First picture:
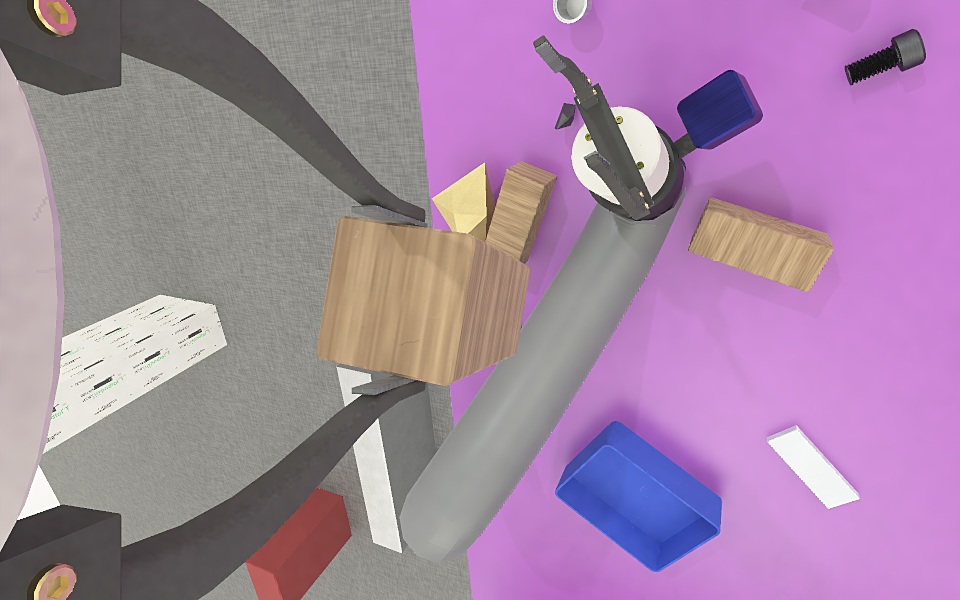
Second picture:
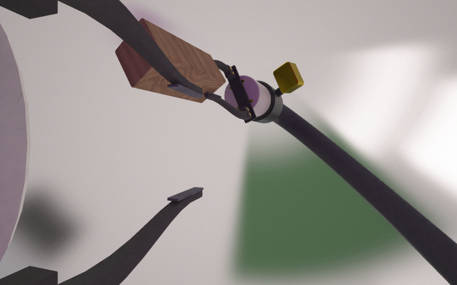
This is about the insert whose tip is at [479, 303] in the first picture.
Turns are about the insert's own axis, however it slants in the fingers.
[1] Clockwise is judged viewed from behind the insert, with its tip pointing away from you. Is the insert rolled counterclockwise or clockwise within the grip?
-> Clockwise
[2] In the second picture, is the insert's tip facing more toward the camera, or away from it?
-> Toward
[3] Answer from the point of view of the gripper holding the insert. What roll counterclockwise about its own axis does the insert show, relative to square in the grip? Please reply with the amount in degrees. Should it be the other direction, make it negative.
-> -10
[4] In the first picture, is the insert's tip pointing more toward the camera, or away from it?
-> Away
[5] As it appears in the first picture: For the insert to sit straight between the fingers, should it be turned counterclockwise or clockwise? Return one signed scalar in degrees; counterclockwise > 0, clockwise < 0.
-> +10
